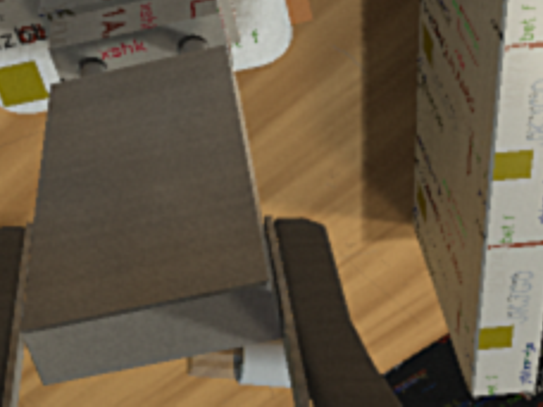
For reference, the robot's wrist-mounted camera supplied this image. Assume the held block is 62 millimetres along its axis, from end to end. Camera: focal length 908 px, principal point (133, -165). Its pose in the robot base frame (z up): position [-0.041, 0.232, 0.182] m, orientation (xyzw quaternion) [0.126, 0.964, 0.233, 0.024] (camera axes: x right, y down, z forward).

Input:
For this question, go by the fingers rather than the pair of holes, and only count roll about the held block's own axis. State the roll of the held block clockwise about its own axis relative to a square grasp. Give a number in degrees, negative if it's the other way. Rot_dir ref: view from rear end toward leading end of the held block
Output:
-13.0
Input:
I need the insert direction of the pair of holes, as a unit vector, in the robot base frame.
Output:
[0.00, 0.00, -1.00]
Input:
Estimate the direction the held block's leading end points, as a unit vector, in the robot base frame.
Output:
[0.02, 0.10, -0.99]
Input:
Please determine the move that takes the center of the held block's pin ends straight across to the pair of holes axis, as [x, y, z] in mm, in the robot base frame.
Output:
[0.4, -0.2, 0.0]
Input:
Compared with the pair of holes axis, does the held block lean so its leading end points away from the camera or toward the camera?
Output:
Away
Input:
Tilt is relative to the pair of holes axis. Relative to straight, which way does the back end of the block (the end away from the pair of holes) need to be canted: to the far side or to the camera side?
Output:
Far side
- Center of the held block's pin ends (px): (144, 60)
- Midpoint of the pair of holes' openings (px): (141, 58)
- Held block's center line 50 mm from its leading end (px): (150, 266)
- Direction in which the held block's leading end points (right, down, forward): [-0.01, -0.36, 0.93]
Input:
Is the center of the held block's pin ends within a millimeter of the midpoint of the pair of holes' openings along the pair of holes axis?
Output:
Yes
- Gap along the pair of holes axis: 0.5 mm
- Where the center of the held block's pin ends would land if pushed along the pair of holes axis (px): (143, 58)
